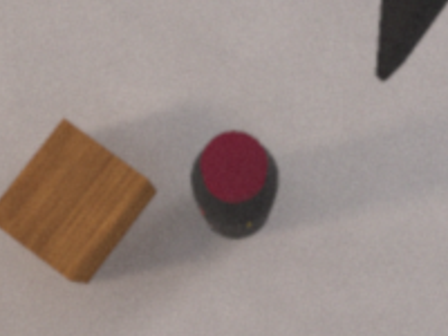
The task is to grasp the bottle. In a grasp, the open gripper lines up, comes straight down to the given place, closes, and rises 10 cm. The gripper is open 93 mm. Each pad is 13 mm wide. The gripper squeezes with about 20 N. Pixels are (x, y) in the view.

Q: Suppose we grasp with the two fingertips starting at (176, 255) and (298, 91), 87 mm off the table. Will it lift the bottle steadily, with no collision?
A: Yes.
